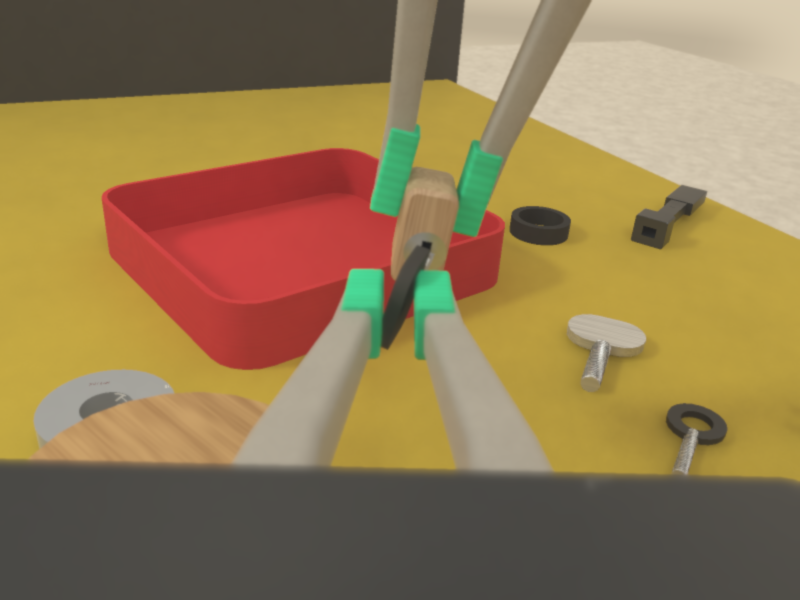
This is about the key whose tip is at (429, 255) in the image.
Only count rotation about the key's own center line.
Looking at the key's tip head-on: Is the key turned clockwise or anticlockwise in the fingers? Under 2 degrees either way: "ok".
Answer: anticlockwise
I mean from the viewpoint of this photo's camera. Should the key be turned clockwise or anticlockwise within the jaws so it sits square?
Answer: anticlockwise
